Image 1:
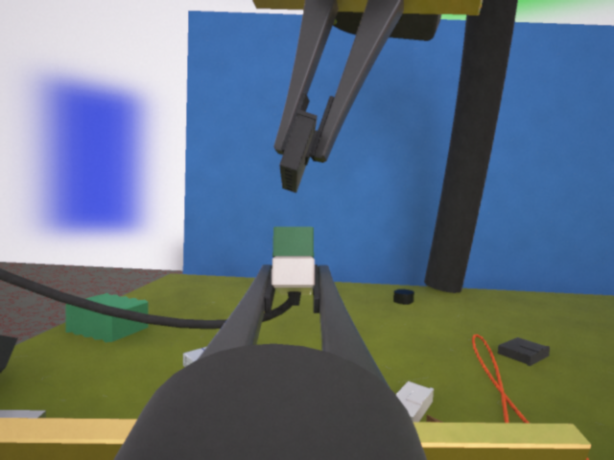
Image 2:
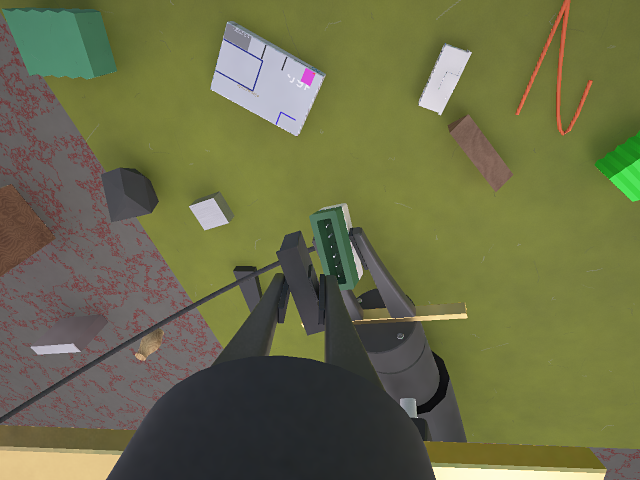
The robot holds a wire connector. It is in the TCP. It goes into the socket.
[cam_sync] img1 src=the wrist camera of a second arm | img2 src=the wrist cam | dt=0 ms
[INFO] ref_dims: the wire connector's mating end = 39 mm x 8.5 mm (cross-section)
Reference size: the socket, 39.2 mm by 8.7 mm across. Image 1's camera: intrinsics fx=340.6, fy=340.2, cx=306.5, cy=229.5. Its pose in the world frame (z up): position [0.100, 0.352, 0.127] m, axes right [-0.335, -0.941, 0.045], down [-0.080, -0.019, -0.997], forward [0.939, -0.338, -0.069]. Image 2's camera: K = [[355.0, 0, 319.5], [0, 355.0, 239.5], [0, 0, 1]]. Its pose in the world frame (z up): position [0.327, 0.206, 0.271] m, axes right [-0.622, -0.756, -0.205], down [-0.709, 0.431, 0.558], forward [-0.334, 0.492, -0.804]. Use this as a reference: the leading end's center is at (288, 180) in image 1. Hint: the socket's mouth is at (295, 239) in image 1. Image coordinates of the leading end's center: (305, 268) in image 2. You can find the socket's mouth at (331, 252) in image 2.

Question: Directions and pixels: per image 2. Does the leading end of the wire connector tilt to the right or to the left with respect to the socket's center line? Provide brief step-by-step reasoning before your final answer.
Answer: Leading end at (305, 268)
20 mm back along its center line: (303, 285)
If it were straight, that would be at (288, 284)
The difference has a component of 13.7 px to the right
At about 2.1 px/mm, that's 13.7 / 2.1 = 6.5 mm
Its rear end leans asin(6.5 / 20) = 19° that way, so its leading end points to the left
Answer: left

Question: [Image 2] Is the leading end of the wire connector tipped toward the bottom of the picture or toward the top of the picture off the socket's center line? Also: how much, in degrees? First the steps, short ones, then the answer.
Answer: Leading end at (305, 268)
20 mm back along its center line: (303, 285)
If it were straight, that would be at (288, 284)
The difference has a component of 0.2 px toward the bottom of the picture
At about 2.07 px/mm, that's 0.2 / 2.07 = 0.1 mm
Its rear end leans asin(0.1 / 20) = 0° that way
Answer: 0 deg

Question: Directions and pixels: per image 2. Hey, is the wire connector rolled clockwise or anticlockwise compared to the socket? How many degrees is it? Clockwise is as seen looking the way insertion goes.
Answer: anticlockwise, 3 deg

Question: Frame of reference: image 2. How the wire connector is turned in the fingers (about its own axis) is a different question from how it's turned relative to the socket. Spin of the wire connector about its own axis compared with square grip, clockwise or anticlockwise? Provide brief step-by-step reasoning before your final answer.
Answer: Across its leading end, its midline runs from (297, 271) to (313, 266)
Square in the fingers, that would run from (296, 268) to (314, 269)
So it's rolled about 20° anticlockwise
Answer: anticlockwise

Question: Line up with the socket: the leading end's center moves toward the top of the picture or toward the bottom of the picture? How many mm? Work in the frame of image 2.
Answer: down, 1.1 mm
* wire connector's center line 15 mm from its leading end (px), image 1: (298, 153)
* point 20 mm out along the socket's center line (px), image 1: (295, 199)
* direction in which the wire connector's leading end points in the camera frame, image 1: [-0.32, 0.94, -0.15]
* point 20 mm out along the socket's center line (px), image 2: (320, 264)
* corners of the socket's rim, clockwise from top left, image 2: (316, 220), (330, 218), (346, 283), (332, 285)
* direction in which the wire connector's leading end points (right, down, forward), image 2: [0.01, -0.30, 0.95]
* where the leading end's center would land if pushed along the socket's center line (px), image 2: (325, 250)
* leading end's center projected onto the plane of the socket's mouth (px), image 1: (287, 240)

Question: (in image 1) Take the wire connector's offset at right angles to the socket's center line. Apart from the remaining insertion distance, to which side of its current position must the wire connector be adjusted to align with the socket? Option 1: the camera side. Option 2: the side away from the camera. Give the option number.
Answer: 1

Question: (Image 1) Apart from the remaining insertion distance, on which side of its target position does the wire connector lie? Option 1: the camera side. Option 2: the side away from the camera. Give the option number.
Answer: 2

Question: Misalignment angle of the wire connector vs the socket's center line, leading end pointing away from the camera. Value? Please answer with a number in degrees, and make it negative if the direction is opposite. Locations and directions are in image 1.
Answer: 6

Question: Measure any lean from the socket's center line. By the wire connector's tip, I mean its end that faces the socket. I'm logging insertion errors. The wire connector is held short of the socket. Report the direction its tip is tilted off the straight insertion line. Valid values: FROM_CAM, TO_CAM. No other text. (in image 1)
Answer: FROM_CAM
